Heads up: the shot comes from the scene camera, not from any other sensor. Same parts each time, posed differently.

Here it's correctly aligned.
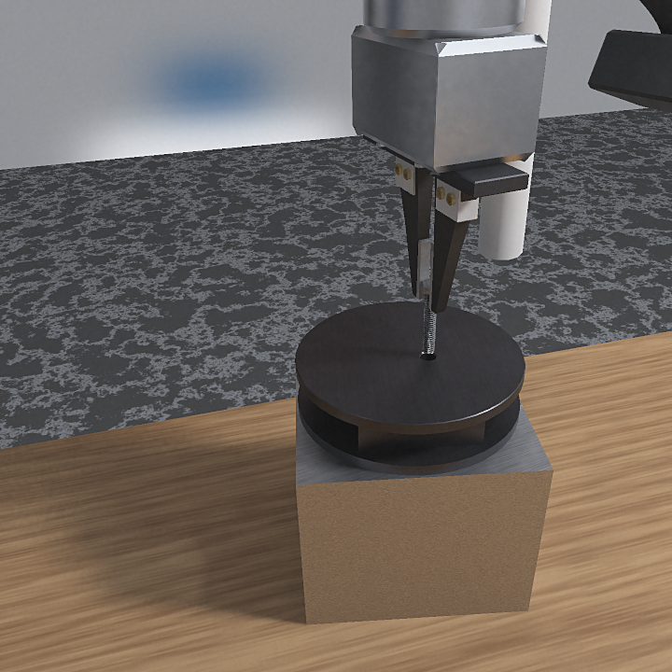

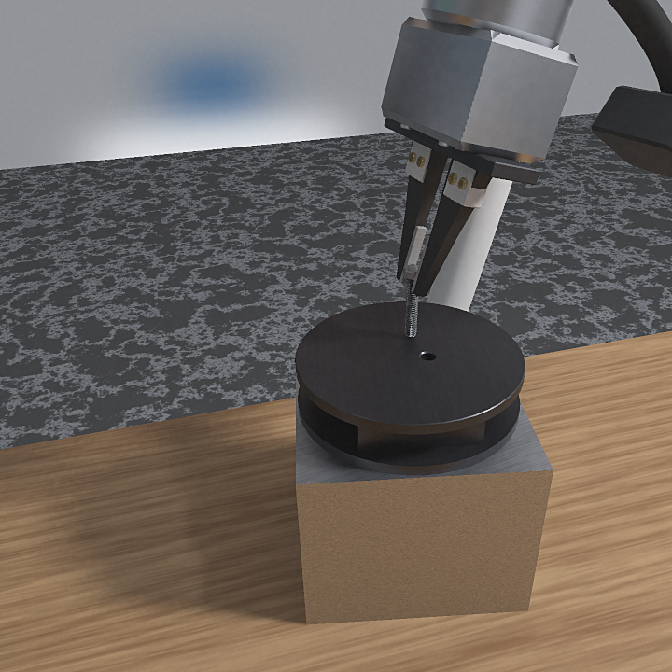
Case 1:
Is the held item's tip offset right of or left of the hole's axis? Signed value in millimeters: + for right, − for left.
-9.1
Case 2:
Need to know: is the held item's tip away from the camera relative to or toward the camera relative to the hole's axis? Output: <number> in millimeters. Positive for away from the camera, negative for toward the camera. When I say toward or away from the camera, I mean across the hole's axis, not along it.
17.0
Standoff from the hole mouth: 1.5 mm

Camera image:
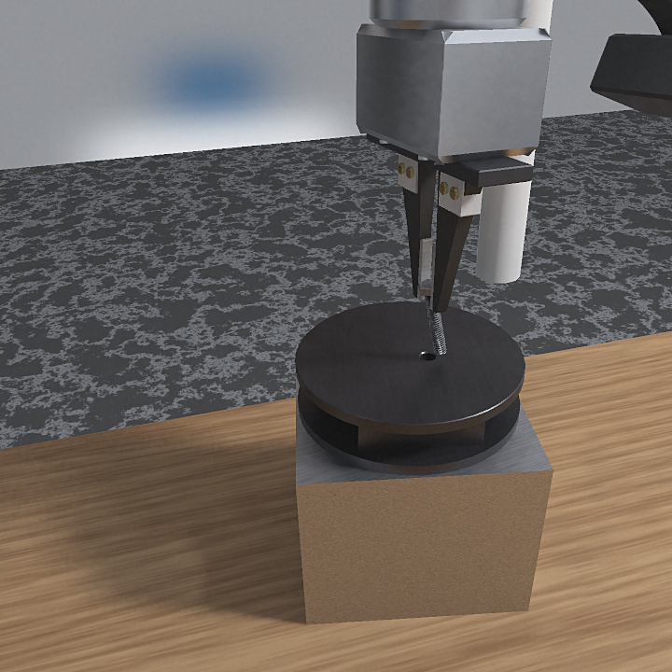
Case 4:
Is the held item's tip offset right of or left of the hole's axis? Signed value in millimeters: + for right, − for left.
5.8
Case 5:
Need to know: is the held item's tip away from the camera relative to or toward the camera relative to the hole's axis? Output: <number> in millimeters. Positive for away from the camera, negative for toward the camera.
-3.0
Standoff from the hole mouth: 4.5 mm
